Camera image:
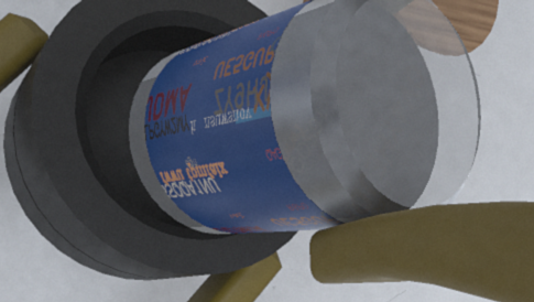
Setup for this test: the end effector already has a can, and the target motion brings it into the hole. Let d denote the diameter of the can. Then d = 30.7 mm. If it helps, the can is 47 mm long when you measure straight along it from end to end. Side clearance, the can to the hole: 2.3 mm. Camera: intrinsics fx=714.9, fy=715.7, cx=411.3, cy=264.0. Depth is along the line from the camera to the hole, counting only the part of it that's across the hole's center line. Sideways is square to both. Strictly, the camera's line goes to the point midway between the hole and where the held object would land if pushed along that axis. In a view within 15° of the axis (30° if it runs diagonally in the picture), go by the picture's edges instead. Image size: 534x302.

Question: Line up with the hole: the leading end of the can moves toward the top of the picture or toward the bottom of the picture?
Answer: Up
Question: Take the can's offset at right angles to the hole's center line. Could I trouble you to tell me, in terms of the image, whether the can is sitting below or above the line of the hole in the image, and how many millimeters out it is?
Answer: Below, 3.5 mm
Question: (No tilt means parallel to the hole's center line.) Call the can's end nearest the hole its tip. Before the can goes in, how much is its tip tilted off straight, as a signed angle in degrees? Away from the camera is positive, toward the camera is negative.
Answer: -8°
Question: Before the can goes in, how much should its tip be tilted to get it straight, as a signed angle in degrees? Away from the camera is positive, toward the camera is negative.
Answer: +8°
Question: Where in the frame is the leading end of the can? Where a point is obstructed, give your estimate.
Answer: (210,143)
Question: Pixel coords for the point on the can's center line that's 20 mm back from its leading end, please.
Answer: (283,128)
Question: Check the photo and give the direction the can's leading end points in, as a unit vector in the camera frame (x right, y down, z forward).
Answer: [-0.74, 0.00, 0.68]
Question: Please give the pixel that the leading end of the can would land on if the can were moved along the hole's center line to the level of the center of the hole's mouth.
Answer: (205,146)
